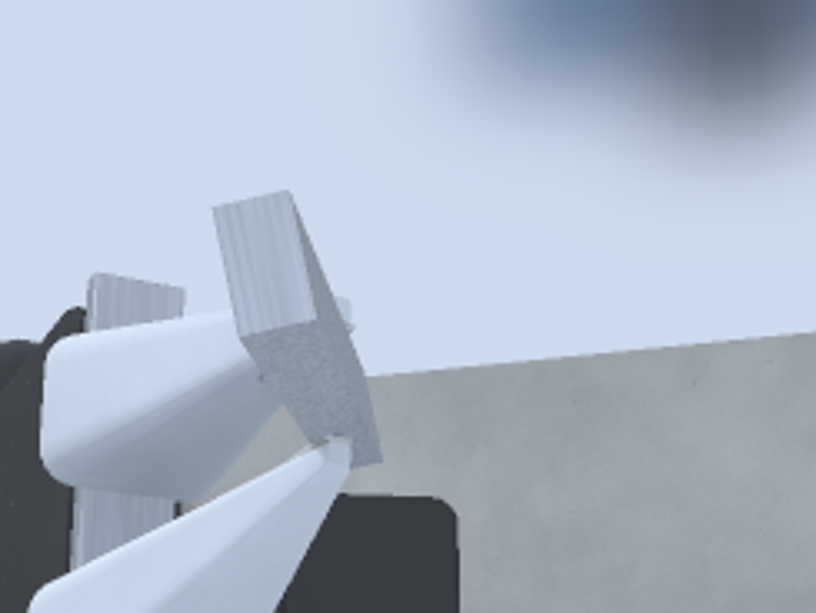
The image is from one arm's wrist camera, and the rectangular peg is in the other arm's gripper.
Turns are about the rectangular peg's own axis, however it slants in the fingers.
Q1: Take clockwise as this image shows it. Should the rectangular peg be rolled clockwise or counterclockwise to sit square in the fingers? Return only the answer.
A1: clockwise
